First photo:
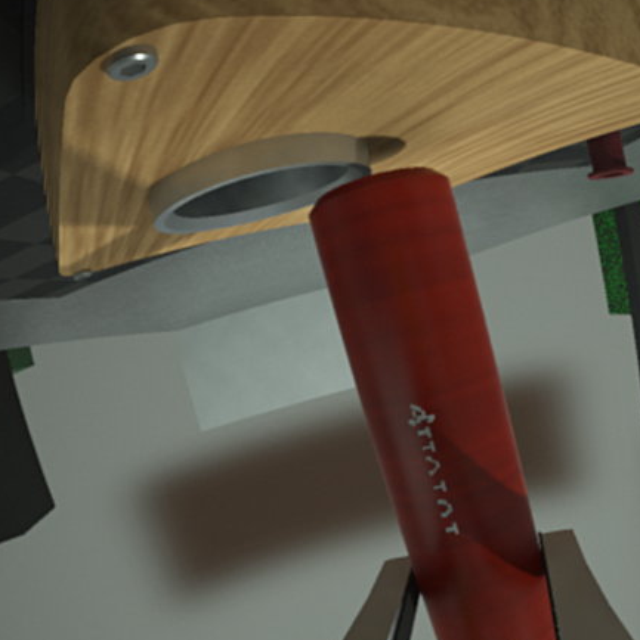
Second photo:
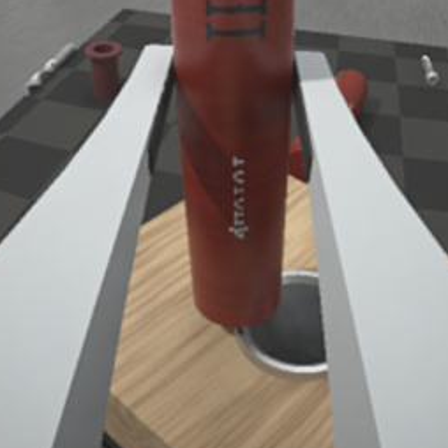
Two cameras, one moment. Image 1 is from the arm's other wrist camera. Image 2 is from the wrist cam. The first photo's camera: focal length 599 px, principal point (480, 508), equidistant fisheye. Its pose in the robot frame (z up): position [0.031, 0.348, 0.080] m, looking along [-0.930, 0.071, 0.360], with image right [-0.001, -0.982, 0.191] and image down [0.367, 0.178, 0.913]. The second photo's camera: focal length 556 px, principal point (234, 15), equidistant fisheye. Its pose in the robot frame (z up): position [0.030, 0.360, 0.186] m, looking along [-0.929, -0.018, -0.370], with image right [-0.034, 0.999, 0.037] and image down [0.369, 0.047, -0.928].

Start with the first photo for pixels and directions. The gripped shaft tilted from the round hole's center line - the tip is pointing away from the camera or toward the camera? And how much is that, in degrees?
away, 1 degree
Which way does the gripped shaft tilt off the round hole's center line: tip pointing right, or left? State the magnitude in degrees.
left, 3 degrees
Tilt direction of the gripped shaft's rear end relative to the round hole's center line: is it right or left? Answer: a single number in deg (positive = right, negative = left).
3
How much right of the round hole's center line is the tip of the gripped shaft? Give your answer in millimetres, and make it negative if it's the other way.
19.0
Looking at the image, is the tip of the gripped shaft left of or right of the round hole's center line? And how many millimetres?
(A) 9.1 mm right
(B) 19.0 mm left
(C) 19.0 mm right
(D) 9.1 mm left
C
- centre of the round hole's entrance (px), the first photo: (263, 199)
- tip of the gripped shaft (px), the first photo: (375, 186)
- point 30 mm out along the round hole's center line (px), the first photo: (301, 366)
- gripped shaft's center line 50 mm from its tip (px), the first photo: (448, 457)
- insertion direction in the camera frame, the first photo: [-0.19, -0.91, -0.36]
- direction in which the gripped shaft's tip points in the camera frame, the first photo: [-0.24, -0.90, -0.35]
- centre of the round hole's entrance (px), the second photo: (301, 318)
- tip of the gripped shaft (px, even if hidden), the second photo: (237, 298)
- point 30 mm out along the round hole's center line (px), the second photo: (315, 245)
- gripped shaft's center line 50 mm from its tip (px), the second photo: (235, 160)
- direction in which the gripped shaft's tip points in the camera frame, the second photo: [0.01, 0.93, 0.37]
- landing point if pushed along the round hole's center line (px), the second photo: (236, 303)
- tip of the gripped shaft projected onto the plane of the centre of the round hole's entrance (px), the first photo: (373, 174)
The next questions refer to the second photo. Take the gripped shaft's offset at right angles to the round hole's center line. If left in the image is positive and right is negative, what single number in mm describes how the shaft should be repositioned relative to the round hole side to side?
-18.8 mm
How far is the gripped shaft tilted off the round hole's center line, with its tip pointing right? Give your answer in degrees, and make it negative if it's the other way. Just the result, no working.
3
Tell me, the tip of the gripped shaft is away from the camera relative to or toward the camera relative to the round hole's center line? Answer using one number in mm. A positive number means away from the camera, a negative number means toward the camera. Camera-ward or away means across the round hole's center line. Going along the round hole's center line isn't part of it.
3.0
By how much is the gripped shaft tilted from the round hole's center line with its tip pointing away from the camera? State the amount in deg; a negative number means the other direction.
0
